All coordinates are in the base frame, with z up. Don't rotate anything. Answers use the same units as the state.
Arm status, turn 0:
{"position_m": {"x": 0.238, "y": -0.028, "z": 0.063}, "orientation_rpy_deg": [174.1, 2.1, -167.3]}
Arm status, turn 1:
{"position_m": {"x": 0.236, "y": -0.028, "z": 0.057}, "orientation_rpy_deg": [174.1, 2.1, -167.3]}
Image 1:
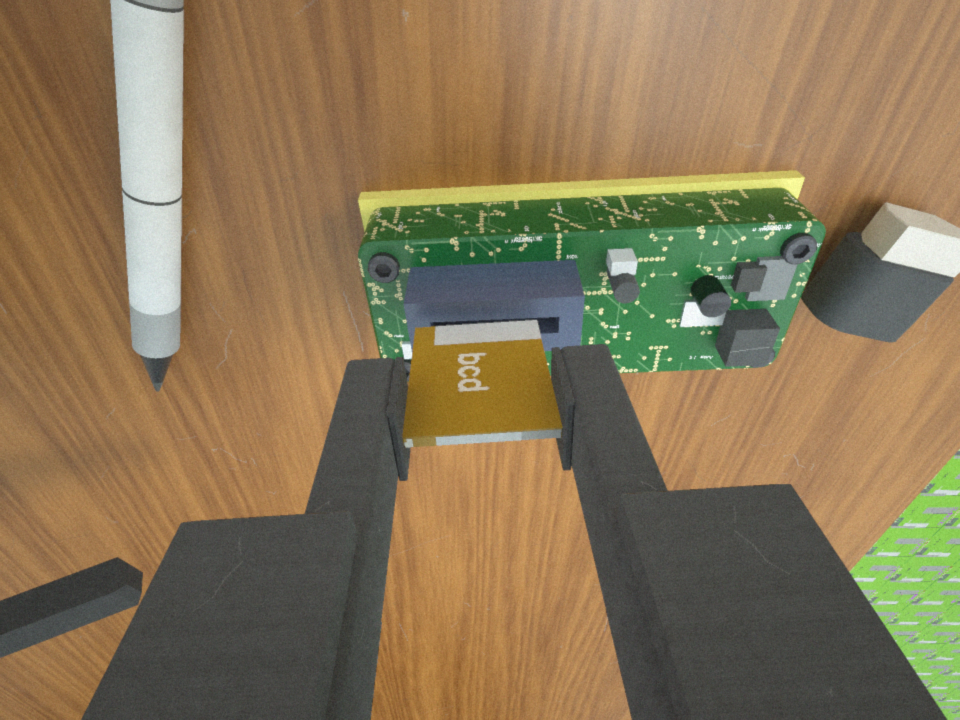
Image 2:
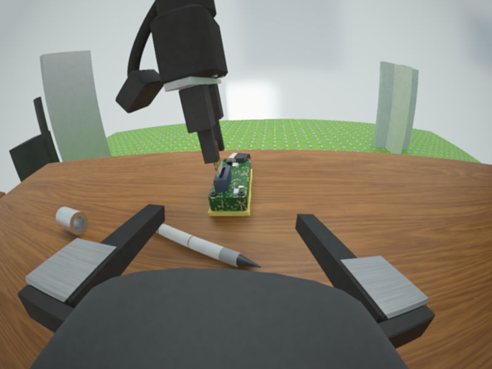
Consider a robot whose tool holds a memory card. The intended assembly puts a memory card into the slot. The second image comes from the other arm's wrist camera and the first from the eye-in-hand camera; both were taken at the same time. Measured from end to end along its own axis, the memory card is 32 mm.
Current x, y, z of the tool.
{"x": 0.236, "y": -0.028, "z": 0.057}
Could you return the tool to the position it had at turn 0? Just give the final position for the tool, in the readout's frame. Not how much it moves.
{"x": 0.238, "y": -0.028, "z": 0.063}
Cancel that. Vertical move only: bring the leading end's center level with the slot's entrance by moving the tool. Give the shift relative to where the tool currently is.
{"x": 0.000, "y": 0.000, "z": -0.002}
